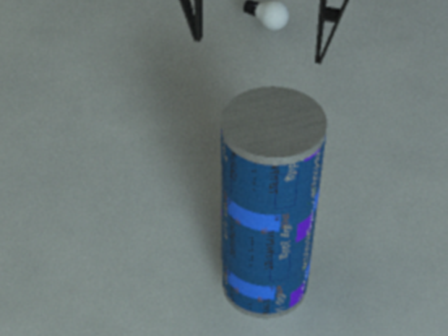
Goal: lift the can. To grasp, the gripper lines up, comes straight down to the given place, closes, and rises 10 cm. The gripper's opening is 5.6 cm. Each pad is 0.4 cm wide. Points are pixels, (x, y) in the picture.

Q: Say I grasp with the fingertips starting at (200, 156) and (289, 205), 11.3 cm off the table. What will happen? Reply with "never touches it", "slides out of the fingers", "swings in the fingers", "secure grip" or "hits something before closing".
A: slides out of the fingers
